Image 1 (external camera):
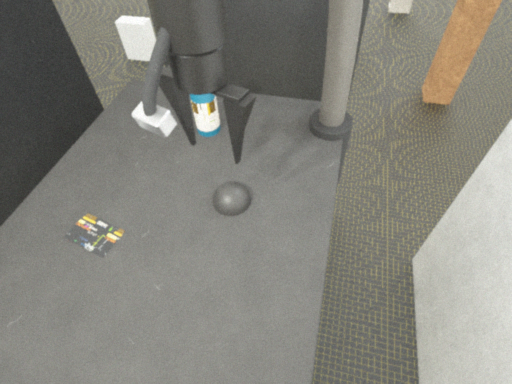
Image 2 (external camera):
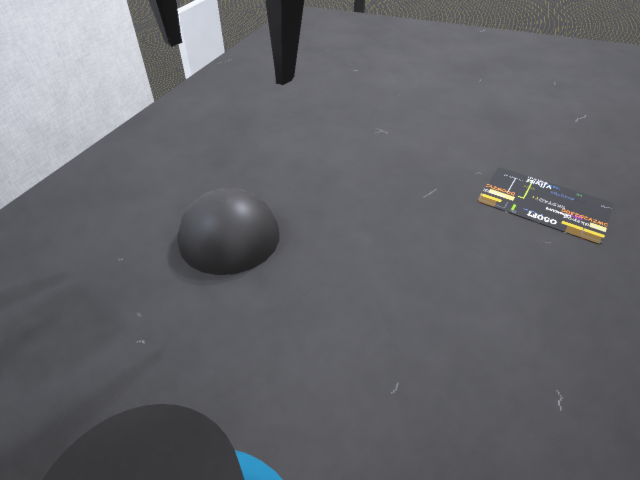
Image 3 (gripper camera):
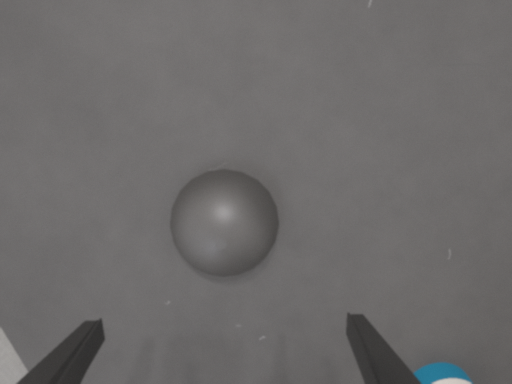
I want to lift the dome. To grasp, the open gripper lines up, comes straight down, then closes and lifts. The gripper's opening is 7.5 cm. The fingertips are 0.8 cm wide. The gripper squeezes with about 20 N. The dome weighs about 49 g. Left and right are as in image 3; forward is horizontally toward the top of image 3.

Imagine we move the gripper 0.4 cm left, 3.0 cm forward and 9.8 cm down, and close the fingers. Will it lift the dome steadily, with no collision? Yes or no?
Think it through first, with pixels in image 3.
Open fingertips: (160, 166) and (297, 163)
Their height above the table: 2.1 cm
Way in: clear.
Between the pads: nothing. They close 1.1 cm to the side of it.
Answer: No
